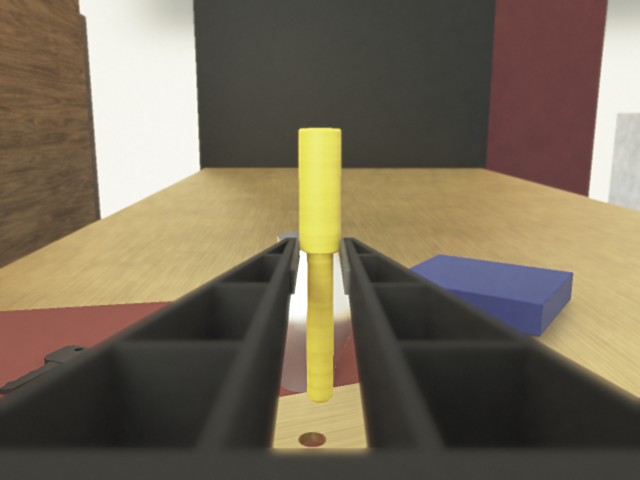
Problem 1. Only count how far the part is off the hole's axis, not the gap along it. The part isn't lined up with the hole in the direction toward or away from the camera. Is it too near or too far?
Too far
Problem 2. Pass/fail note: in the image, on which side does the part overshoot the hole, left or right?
Right
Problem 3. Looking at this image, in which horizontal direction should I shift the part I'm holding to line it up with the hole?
To the left.
